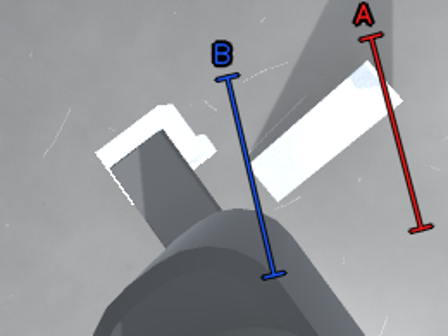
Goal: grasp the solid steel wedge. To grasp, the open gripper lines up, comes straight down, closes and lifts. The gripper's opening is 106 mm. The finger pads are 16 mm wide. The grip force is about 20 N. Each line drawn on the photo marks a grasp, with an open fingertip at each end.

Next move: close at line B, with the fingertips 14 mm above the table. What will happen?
The fingers miss it, and close on air.
